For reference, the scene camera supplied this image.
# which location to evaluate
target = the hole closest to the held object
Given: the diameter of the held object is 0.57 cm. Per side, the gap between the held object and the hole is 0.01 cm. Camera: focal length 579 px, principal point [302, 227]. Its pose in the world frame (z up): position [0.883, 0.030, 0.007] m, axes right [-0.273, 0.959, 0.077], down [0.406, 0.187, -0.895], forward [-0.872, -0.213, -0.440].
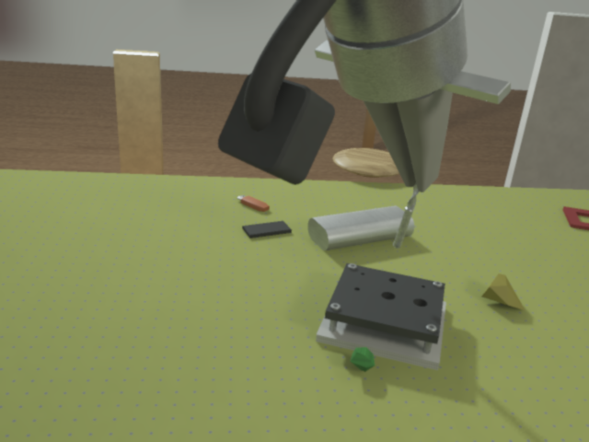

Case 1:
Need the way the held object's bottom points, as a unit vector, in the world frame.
[-0.07, -0.15, -0.99]
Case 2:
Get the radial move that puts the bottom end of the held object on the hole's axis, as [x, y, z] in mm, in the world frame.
[-2.2, 1.2, 0.0]
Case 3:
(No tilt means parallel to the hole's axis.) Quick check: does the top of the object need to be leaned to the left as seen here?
Yes.
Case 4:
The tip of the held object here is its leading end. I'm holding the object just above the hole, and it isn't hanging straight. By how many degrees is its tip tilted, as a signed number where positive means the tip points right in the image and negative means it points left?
-8°
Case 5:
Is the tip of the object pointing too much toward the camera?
No
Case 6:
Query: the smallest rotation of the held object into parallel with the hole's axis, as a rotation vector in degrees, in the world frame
[8, -4, 0]
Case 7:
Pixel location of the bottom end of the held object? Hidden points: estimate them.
[396, 246]
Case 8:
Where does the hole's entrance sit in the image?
[392, 280]
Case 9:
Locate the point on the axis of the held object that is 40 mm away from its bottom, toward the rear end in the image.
[413, 198]
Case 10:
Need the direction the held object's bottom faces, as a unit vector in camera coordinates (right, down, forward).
[-0.20, 0.83, 0.52]
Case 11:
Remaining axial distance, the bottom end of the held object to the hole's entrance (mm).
28.9 mm
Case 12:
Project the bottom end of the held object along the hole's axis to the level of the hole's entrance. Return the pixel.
[390, 281]
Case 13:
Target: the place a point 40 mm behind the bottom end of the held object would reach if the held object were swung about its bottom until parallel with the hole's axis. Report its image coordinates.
[405, 194]
